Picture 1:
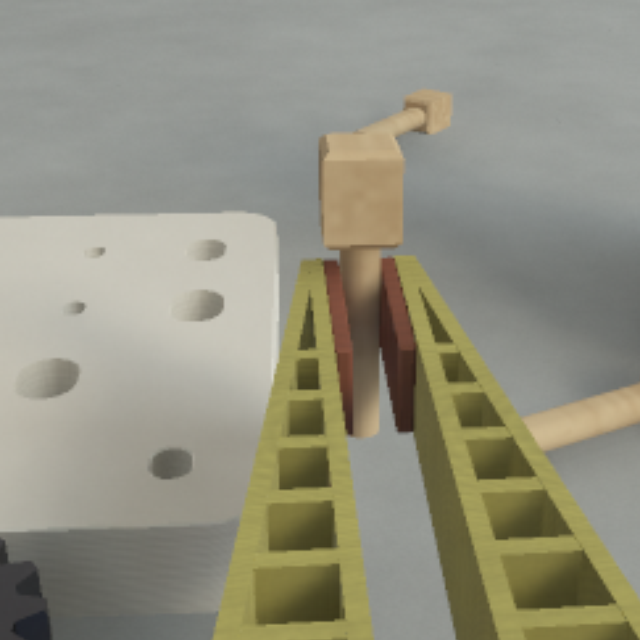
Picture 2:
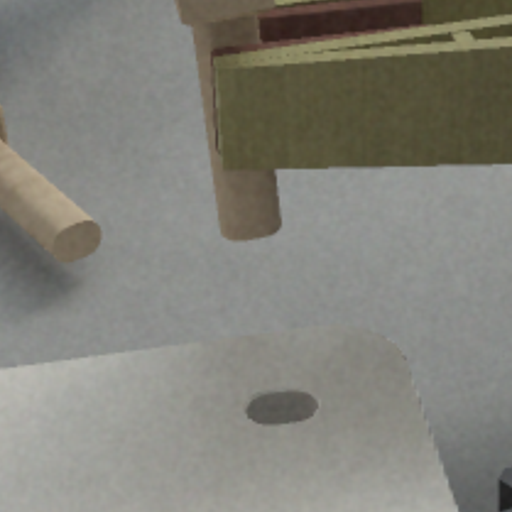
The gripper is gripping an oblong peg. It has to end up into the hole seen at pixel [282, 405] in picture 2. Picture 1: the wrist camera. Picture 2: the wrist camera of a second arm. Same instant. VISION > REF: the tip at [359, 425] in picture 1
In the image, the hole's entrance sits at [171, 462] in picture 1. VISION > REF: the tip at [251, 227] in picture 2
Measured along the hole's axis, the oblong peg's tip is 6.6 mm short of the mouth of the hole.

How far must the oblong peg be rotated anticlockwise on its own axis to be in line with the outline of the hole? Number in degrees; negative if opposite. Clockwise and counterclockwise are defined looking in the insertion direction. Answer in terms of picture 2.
-1.6

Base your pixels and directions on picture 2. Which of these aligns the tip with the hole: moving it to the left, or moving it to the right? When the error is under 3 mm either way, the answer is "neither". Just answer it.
neither

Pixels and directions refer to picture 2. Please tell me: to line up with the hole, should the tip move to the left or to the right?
right

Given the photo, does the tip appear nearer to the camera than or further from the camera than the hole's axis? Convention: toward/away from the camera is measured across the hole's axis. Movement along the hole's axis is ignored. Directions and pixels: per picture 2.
further

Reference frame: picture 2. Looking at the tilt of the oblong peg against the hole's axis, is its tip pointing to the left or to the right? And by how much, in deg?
2.3° right

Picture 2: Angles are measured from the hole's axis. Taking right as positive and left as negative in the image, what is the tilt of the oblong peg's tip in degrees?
2.3°

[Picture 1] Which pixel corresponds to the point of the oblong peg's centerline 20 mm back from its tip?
[359, 311]

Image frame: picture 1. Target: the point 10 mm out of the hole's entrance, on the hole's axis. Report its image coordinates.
[166, 409]

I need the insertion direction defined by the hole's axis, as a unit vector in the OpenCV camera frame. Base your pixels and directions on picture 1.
[0.00, 0.90, 0.44]

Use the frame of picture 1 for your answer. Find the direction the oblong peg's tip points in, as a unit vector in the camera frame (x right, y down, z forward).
[0.00, 0.91, 0.41]

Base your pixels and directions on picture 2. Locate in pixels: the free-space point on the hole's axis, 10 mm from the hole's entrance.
[276, 338]

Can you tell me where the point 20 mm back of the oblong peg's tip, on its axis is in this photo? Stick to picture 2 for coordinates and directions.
[233, 90]

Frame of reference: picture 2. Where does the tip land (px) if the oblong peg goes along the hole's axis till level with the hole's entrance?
[254, 270]

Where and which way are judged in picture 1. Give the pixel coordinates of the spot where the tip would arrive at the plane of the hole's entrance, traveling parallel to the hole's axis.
[359, 459]

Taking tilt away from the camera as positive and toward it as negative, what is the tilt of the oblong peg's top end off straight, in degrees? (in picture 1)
+2.3°

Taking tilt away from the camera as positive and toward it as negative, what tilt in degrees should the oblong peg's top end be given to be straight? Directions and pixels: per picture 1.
-2.3°
